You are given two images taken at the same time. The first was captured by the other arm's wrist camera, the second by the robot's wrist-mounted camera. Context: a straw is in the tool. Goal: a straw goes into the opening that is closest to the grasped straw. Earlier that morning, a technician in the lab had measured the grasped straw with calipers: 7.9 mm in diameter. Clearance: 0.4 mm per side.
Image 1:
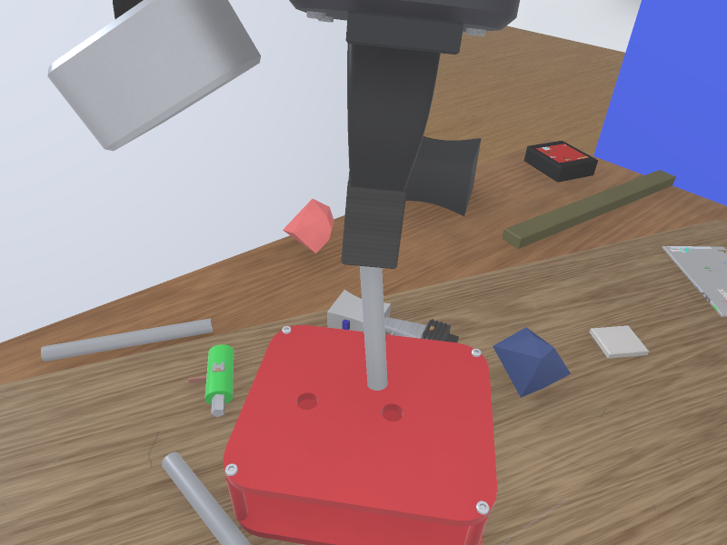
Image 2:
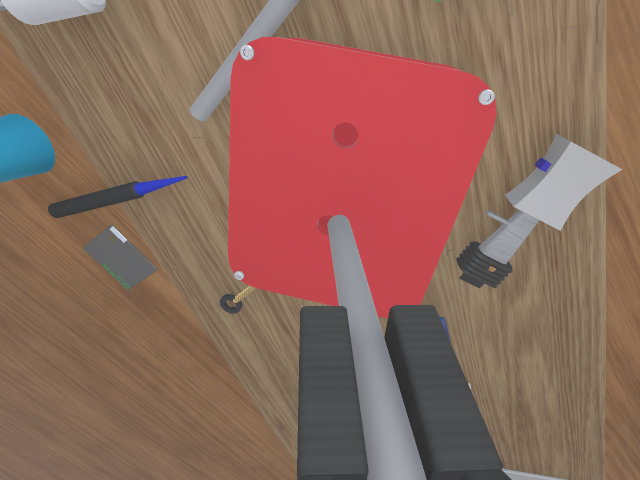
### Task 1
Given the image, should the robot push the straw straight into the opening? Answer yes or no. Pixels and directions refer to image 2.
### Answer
No. Tilt the straw's rear end 10.3 degrees left and 7.2 degrees away from the camera, pivoting on its tip. Shift the straw 3.7 mm left and 7.3 mm away from the camera. Then slide it straight in.
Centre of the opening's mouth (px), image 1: (392, 412)
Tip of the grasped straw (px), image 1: (377, 384)
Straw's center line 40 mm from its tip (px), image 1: (372, 294)
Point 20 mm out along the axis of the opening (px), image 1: (395, 378)
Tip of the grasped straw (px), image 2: (338, 225)
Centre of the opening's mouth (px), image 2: (328, 225)
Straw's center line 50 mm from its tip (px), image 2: (359, 317)
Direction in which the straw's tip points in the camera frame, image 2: [-0.04, -0.43, 0.90]
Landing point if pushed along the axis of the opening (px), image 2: (342, 211)
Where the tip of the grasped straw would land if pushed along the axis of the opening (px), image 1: (376, 401)

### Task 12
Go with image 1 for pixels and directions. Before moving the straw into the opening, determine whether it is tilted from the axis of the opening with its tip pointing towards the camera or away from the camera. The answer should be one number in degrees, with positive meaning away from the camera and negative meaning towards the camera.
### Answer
-11.2

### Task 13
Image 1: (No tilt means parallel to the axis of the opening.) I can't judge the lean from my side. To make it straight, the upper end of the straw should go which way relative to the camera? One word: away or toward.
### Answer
toward
